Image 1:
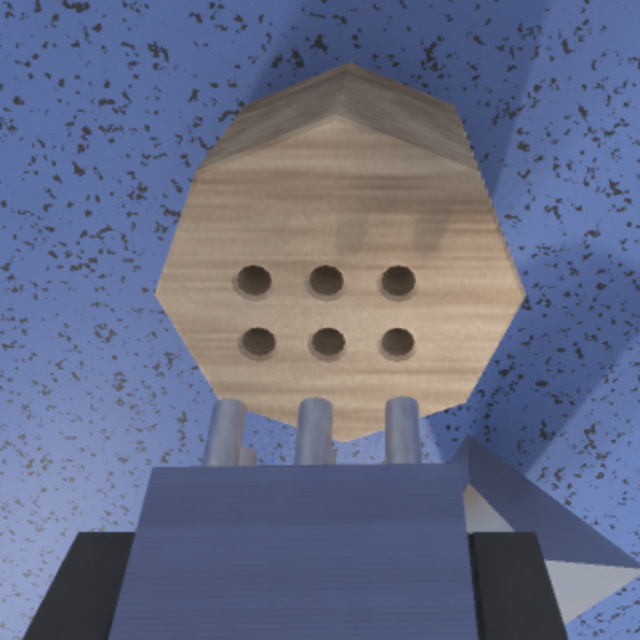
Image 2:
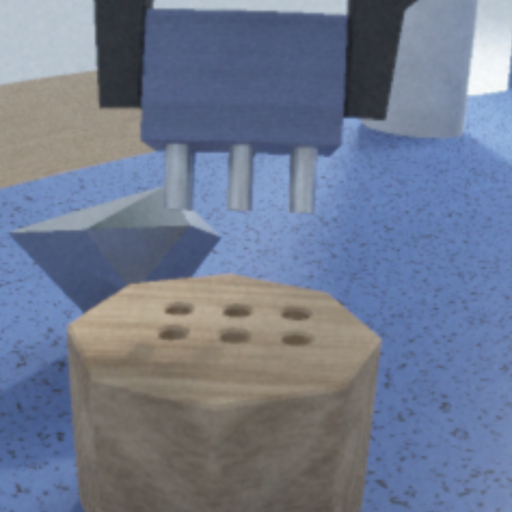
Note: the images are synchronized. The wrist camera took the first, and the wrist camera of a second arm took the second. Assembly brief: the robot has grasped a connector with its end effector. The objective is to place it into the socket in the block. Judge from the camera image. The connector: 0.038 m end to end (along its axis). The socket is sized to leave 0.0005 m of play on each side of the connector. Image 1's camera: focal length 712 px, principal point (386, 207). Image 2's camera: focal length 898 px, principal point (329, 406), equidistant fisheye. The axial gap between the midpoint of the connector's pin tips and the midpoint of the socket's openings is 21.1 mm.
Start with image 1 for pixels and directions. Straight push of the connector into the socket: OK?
No. Swing the connector's tail end 3° left and 17° towards the camera, pivoting on its leading end. Move the connector 1.2 mm left and 6.9 mm towards the camera. Then guide it straight in.
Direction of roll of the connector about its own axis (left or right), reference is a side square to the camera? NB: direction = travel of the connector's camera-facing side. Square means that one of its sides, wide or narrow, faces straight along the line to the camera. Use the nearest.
Left
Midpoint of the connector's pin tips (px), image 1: (318, 431)
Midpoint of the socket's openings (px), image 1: (327, 314)
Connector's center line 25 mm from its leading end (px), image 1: (306, 617)
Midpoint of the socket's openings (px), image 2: (235, 322)
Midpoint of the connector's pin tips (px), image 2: (239, 210)
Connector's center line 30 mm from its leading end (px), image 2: (245, 61)
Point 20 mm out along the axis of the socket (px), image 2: (239, 226)
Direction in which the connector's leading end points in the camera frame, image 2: [-0.04, 0.98, 0.20]
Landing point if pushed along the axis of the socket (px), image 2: (235, 308)
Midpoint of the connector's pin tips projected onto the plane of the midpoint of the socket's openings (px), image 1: (329, 349)
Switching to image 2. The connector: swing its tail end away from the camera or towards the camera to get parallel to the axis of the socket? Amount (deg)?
Towards, 18°
